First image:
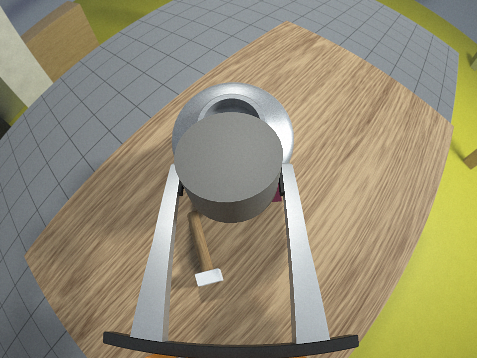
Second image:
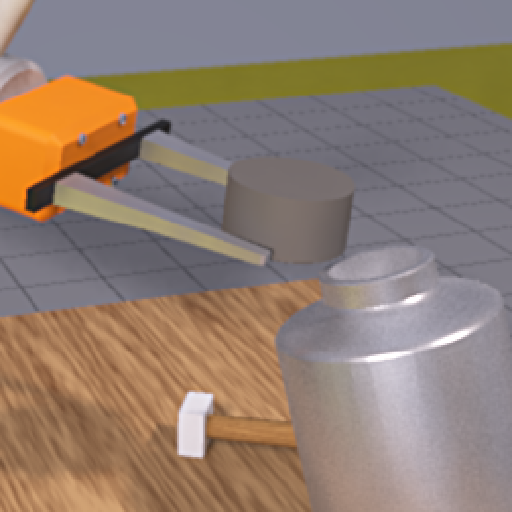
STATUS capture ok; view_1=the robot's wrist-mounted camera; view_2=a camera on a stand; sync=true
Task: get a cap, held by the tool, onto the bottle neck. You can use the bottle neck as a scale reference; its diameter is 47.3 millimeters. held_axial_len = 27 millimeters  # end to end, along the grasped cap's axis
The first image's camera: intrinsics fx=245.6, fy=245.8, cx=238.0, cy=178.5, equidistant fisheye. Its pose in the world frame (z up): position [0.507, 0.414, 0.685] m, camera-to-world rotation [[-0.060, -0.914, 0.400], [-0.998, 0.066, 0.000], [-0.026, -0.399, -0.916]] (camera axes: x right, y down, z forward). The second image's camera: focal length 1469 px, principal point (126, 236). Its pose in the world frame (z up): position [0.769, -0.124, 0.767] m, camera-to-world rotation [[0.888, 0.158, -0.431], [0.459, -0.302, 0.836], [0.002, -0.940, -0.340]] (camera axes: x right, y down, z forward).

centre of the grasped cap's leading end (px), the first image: (231, 179)
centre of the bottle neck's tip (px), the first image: (231, 124)
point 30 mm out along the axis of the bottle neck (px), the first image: (229, 104)
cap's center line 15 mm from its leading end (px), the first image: (229, 165)
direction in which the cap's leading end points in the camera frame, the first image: [0.05, 0.49, 0.87]
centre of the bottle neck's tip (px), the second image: (375, 263)
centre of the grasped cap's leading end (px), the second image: (283, 239)
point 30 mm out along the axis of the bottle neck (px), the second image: (360, 193)
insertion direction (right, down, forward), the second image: [0.23, 0.95, 0.21]
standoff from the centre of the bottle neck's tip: 13.9 mm
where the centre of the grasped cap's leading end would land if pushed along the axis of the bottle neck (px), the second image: (289, 270)
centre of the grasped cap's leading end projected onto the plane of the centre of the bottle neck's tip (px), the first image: (232, 182)
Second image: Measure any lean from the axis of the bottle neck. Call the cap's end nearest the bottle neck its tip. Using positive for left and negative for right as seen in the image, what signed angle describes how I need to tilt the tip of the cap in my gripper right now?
-19°
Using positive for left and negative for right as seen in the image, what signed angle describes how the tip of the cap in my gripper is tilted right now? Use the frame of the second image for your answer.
19°
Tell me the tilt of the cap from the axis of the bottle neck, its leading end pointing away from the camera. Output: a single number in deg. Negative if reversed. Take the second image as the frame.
+8
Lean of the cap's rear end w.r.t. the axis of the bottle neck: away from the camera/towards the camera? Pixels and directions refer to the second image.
towards
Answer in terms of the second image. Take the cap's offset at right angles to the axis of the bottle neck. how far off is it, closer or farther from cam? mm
farther, 16.6 mm
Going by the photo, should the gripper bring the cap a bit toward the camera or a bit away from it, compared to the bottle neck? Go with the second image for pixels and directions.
A bit toward the camera, 16.6 mm.
